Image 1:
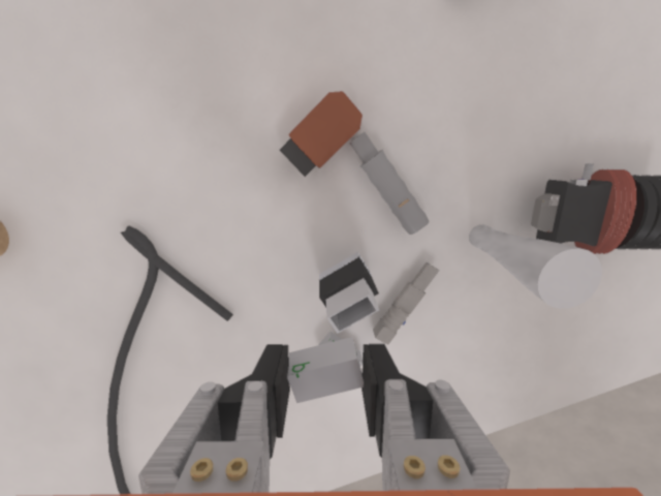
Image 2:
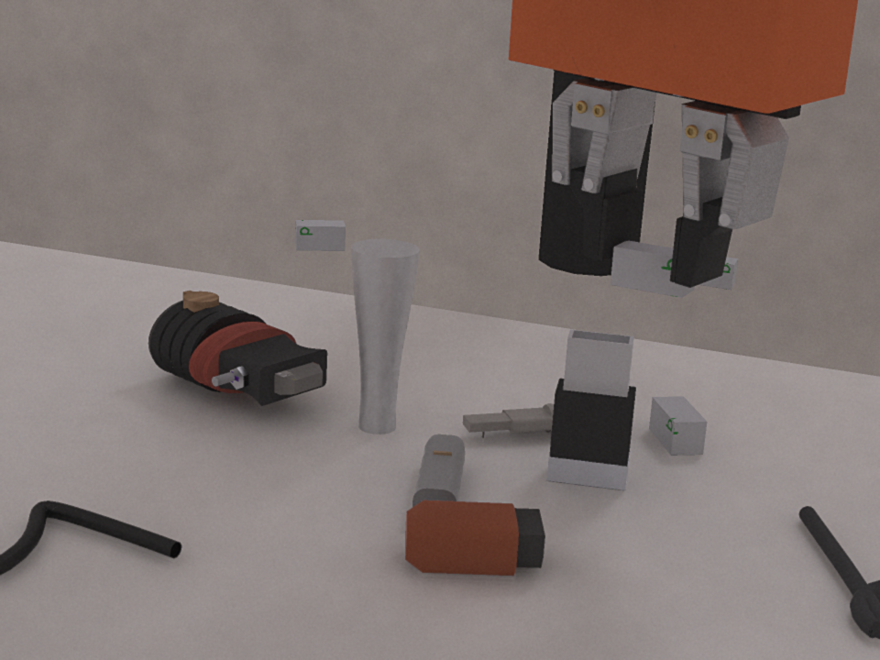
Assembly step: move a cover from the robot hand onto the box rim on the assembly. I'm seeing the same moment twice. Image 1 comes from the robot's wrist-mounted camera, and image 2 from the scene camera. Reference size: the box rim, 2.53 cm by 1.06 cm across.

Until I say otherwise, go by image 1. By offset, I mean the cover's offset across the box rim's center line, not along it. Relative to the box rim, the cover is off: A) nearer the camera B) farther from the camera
B
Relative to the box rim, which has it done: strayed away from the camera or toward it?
away
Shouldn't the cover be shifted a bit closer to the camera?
Yes
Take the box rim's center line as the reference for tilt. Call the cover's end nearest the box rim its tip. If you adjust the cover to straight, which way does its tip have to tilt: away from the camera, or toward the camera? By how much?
Away from the camera, 2 degrees
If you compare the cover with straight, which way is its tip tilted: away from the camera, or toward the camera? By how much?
Toward the camera, 2 degrees
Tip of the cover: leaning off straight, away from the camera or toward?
Toward
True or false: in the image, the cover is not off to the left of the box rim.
False
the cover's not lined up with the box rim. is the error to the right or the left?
to the left
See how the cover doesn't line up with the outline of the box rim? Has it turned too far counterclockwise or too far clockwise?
clockwise
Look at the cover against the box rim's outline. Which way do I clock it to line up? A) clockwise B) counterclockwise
B
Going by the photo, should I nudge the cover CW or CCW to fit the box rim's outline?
Nudge it 17° CCW.
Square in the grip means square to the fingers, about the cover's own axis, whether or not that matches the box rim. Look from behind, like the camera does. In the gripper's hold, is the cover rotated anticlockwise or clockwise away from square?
It's rotated anticlockwise by 14 degrees.
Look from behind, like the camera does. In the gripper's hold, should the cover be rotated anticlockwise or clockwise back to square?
It should be rotated clockwise by 14 degrees.
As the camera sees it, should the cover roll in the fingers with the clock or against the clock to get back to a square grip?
with the clock
